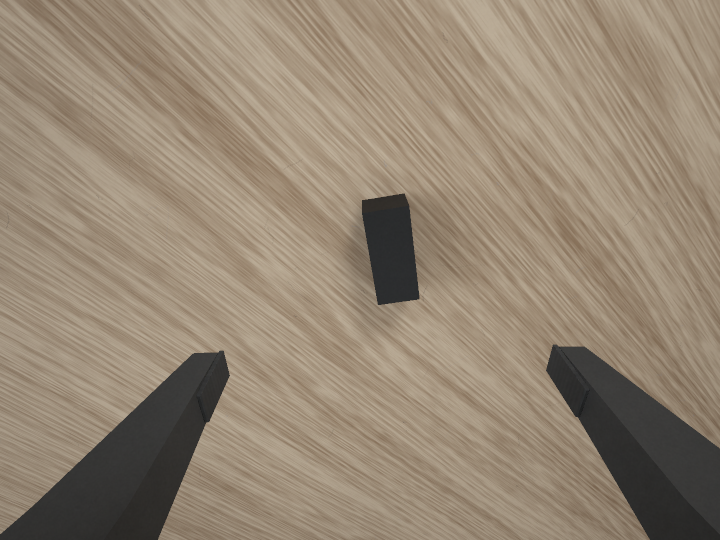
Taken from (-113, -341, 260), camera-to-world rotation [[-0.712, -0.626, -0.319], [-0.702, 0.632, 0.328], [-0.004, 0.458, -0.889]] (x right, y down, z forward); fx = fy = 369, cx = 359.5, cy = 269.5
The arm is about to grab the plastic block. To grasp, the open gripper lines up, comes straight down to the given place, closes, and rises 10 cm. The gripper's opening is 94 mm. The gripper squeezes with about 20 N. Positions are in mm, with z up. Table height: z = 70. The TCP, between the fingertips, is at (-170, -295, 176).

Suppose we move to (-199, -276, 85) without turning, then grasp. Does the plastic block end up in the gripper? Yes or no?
Yes

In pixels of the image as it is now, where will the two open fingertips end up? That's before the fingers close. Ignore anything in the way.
(304, 298) and (474, 295)

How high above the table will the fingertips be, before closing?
15 mm

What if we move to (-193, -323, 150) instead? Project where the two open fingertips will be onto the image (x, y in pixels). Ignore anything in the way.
(352, 303) and (622, 298)

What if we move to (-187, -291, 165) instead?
(273, 373) and (553, 368)

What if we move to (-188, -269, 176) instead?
(227, 433) and (512, 429)

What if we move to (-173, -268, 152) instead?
(215, 362) and (464, 358)

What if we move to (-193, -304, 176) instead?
(306, 386) and (617, 381)

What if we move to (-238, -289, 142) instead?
(372, 401) and (587, 398)

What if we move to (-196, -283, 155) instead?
(285, 378) and (535, 374)

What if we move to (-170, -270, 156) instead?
(204, 363) and (463, 359)
